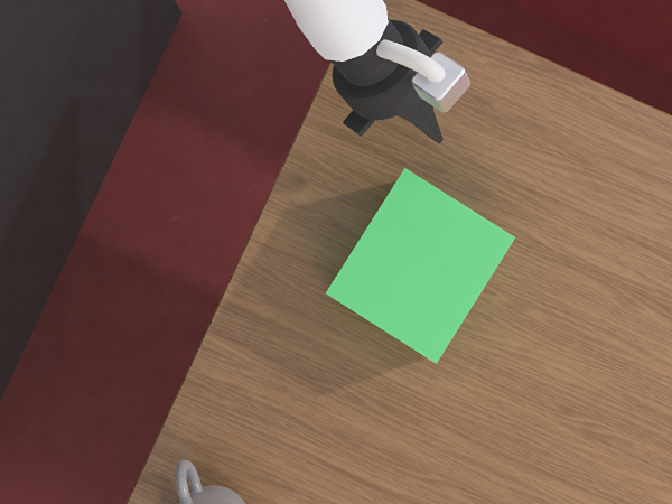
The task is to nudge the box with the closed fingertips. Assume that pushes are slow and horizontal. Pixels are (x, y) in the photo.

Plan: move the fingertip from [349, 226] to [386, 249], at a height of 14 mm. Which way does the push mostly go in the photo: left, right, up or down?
right

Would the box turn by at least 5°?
No
